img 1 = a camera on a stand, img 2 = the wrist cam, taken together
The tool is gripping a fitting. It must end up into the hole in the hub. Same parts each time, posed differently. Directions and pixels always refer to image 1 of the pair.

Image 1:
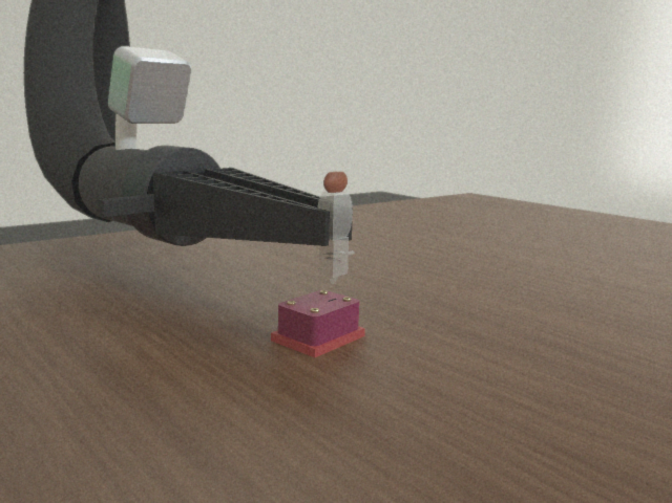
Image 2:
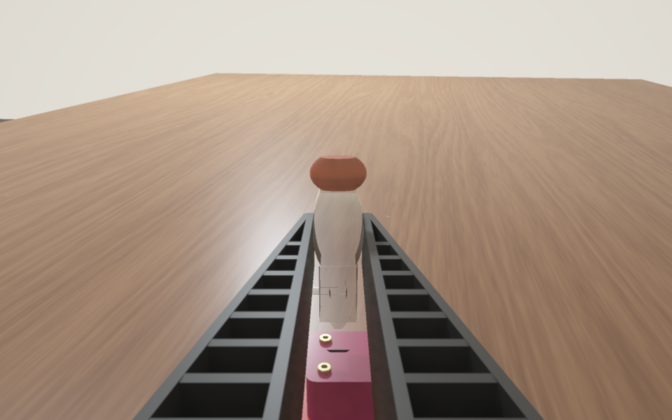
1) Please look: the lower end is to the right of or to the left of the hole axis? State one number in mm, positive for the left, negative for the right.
0.0
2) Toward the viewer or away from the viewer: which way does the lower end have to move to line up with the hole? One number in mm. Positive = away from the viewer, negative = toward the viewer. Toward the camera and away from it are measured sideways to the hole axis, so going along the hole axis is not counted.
0.0
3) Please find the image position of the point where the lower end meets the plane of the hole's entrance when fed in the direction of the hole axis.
(332, 299)
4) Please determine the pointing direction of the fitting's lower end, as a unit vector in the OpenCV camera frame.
[-0.03, 0.97, 0.24]

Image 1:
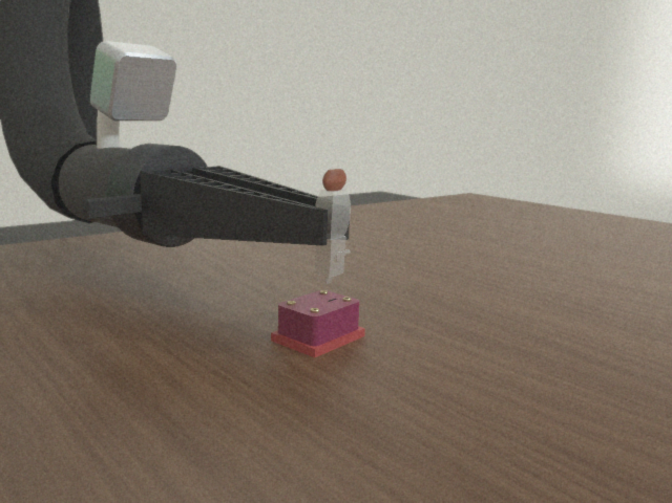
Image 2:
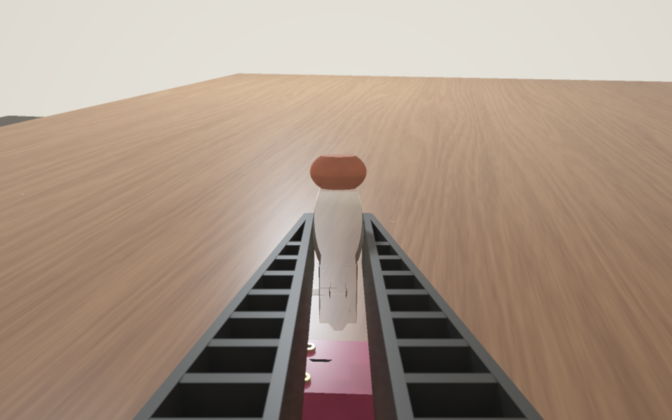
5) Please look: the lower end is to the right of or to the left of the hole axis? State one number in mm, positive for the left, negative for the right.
2.3
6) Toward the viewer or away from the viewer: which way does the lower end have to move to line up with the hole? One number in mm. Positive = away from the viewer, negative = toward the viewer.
5.3
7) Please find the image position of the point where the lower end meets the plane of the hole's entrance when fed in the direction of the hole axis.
(327, 303)
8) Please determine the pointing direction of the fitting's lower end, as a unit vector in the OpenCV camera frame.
[-0.06, 0.96, 0.26]

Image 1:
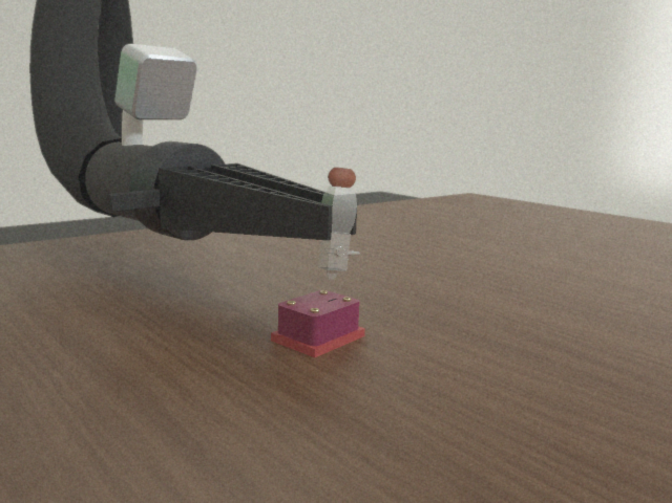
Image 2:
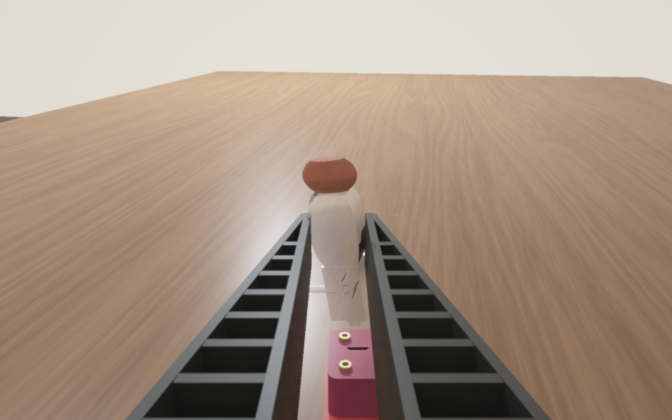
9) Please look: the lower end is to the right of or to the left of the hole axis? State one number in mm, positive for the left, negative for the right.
1.0
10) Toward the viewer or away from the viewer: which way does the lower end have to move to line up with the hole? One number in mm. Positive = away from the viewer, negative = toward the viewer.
-2.5
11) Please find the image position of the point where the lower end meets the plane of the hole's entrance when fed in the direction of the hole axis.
(330, 298)
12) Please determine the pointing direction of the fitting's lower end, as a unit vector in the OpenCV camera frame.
[-0.11, 0.99, 0.10]

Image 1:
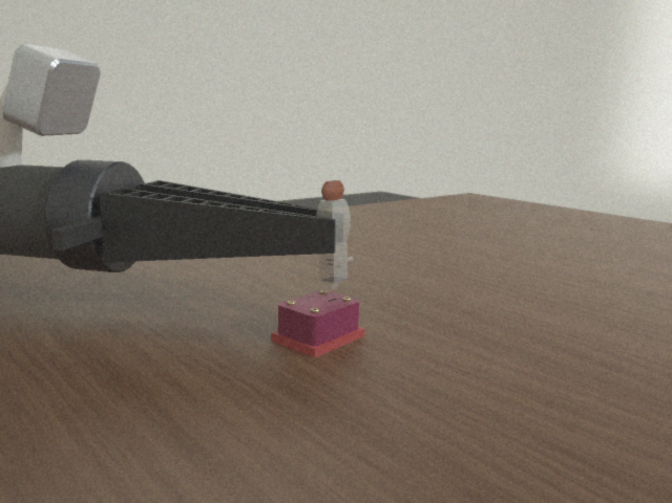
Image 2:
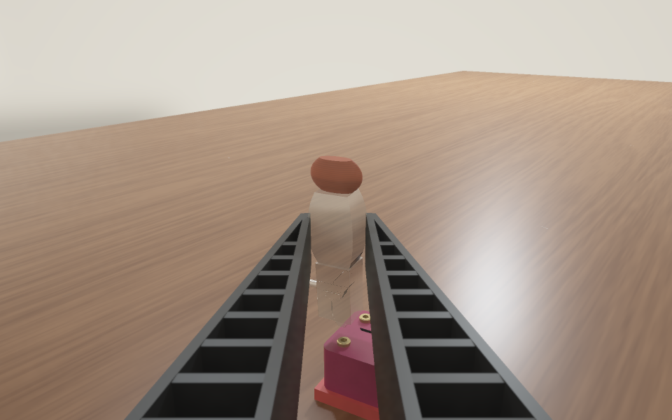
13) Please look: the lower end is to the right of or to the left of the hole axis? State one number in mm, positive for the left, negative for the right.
-0.6
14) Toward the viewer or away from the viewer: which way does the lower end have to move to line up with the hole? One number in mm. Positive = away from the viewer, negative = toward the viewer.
-9.3
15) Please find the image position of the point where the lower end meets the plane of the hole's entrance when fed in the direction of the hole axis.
(333, 294)
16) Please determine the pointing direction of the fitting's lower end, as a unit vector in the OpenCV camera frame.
[0.01, 0.98, 0.20]

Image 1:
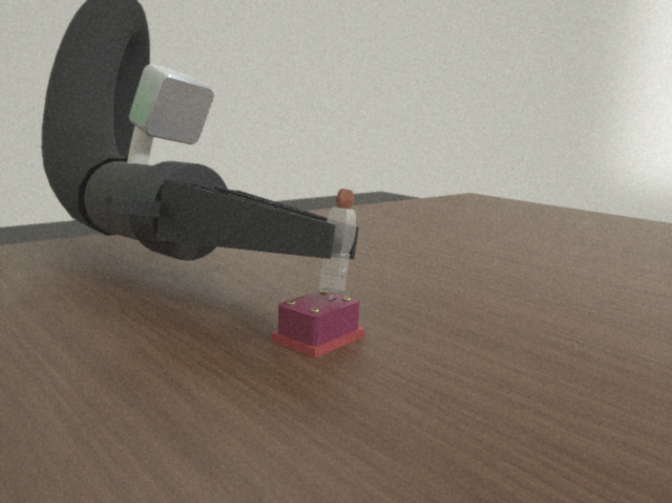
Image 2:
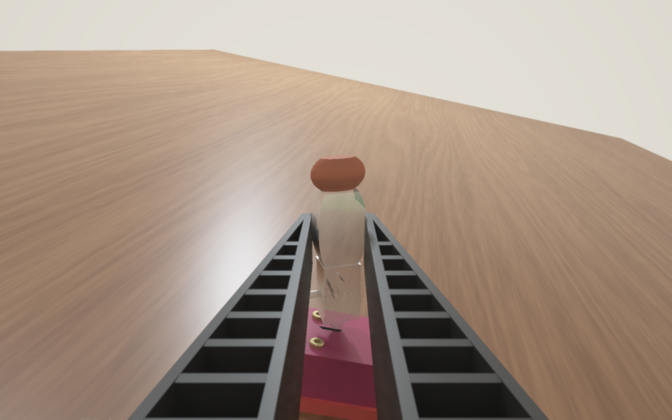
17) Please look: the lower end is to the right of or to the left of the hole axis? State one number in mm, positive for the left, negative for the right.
1.2
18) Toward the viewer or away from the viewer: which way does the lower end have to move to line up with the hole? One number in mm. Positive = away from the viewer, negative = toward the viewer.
2.1
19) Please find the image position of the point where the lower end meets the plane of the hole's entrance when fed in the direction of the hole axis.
(330, 301)
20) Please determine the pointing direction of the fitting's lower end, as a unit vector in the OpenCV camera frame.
[-0.15, 0.99, 0.08]

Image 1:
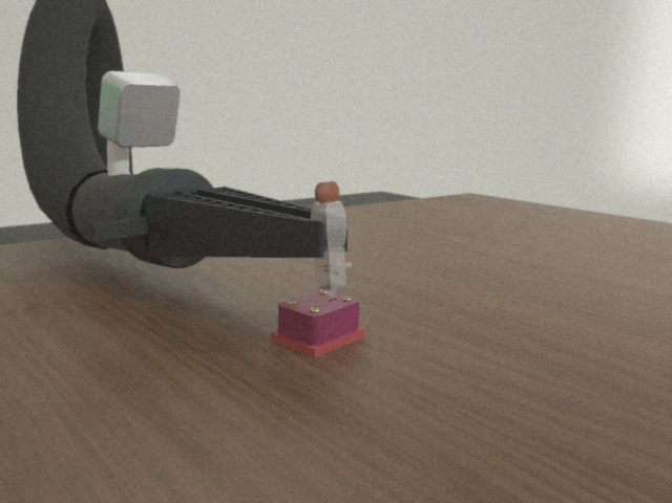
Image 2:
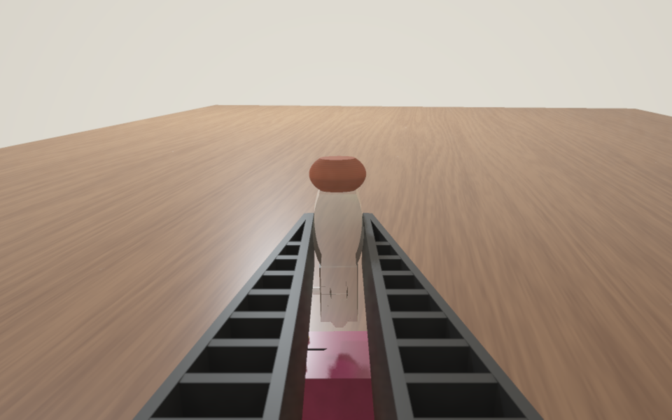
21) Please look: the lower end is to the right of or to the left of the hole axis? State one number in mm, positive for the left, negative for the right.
0.4
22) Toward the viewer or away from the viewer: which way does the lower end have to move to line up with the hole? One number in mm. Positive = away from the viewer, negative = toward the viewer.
9.6
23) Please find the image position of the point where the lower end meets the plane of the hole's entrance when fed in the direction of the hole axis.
(331, 305)
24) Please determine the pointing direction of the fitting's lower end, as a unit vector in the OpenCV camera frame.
[0.04, 0.98, 0.17]
